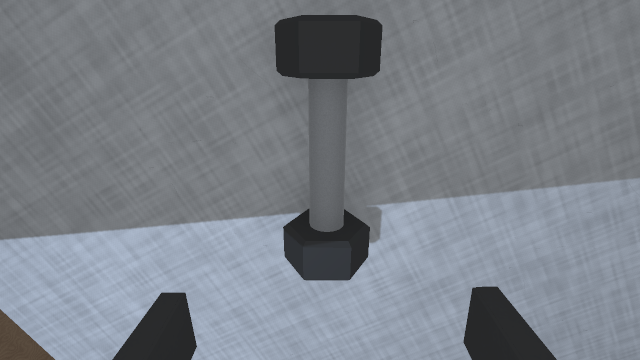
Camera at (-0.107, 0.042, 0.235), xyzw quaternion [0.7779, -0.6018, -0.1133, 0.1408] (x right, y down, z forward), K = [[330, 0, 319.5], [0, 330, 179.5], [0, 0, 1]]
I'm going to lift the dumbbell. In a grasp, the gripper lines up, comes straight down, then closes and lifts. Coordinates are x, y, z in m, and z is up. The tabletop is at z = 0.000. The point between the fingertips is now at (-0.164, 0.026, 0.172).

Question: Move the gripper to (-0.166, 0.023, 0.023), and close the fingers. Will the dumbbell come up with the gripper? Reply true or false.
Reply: true

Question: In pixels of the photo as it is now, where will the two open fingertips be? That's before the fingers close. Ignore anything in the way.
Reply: (277, 155) and (378, 153)

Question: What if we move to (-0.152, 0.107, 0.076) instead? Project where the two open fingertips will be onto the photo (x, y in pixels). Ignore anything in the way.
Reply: (99, 118) and (237, 114)
